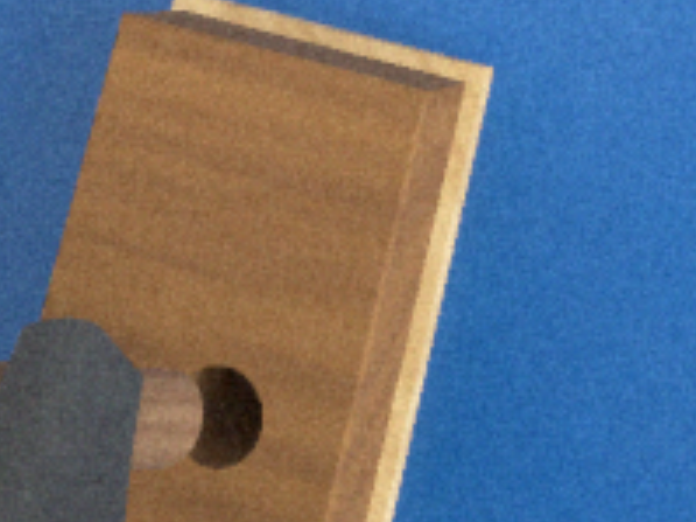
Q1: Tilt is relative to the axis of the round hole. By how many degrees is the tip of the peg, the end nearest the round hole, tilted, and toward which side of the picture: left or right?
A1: 8° to the right
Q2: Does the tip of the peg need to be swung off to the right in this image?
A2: No.
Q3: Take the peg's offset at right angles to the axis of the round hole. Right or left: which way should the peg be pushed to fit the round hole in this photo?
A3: It should be pushed to the right.
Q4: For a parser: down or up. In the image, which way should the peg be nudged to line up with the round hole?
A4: down
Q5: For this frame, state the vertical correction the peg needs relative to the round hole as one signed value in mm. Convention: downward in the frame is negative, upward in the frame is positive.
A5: -0.6 mm
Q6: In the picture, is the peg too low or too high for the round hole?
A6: It's too high in the picture.
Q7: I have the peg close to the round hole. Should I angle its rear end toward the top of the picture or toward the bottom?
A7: Bottom
